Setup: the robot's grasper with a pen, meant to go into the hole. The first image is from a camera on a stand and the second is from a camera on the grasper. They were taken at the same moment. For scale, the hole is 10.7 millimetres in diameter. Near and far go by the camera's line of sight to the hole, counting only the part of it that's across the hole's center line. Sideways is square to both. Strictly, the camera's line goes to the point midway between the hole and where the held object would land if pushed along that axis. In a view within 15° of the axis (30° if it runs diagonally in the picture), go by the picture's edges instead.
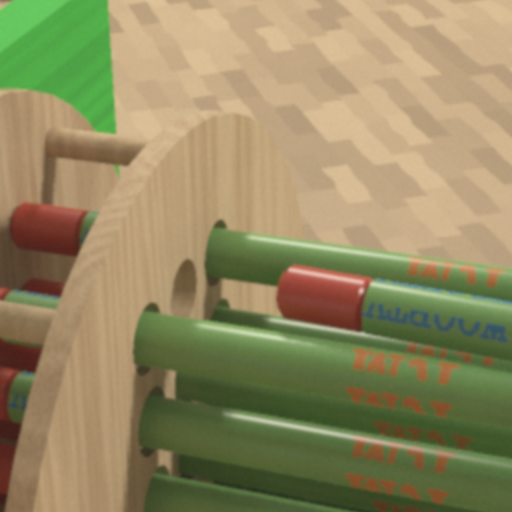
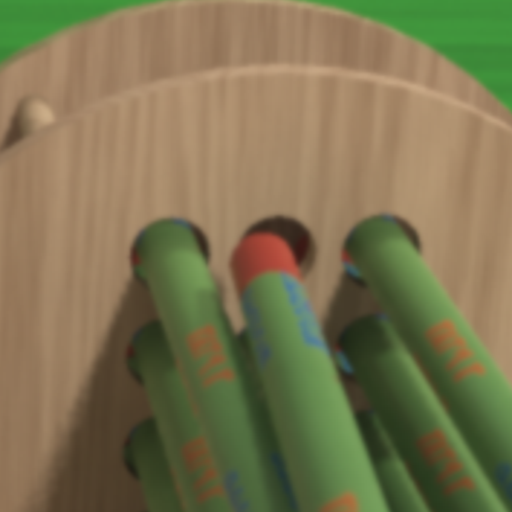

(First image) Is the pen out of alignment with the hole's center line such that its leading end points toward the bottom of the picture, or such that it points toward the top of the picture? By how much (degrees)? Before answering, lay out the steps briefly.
Leading end at (284, 291)
30 mm back along its center line: (491, 328)
If it were straight, that would be at (495, 322)
The difference has a component of 6.4 px toward the bottom of the picture
At about 7.45 px/mm, that's 6.4 / 7.45 = 0.9 mm
Its back end leans asin(0.9 / 30) = 2° that way, so its leading end points toward the top of the picture
So: 2° up

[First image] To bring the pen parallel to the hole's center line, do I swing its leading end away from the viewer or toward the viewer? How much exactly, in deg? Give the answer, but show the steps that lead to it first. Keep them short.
Leading end at (284, 291)
30 mm back along its center line: (491, 328)
If it were straight, that would be at (495, 322)
The difference has a component of 2.4 px toward the viewer
At about 1.26 px/mm, that's 2.4 / 1.26 = 1.9 mm
Its back end leans asin(1.9 / 30) = 4° that way, so its leading end points away from the viewer
So: 4° toward

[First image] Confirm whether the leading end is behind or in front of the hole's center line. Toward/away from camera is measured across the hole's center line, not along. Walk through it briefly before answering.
The first image: leading end at (284, 291), hole at (183, 294)
The second image: leading end at (260, 260), hole at (276, 254)
Let g be the gap along the axis, d the offset away from the first image's camera, and s the offset downward in the first image
s ≈ -2.6 mm
In the first image it looks 14.0 mm out along the axis: 0.94 g + 0.34 d = 14.0
In the second image it looks -0.2 mm out along the axis: 0.42 g + 0.78 d + 0.47 s = -0.2
Solving: g = 17.9 mm, d = -8.3 mm
So: In front

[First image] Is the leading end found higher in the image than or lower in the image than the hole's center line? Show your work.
Leading end at (284, 291), hole at (183, 294)
Gap along the axis ≈ 18.0 mm
Pushed straight in, it lands at (166, 273)
Its miss has a component of 17.8 px toward the top of the picture
Scale that way ≈ 6.77 px/mm
Offset = 17.8 / 6.77 = 2.6 mm
So: Higher
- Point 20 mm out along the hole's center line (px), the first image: (310, 313)
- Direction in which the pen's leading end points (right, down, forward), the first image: [-0.89, -0.17, 0.43]
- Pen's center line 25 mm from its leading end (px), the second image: (288, 345)
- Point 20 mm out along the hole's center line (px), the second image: (308, 315)
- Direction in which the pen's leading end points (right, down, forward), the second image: [-0.02, -0.30, 0.95]
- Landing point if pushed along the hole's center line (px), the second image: (233, 207)

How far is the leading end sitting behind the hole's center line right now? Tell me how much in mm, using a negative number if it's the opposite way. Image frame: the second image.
-8.6
